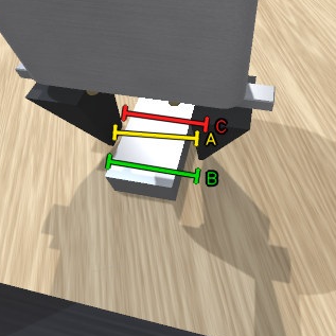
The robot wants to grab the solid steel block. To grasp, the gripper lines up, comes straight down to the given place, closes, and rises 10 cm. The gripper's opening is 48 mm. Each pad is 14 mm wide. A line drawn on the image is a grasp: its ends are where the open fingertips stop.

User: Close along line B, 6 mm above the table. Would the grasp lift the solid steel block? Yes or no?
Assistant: Yes
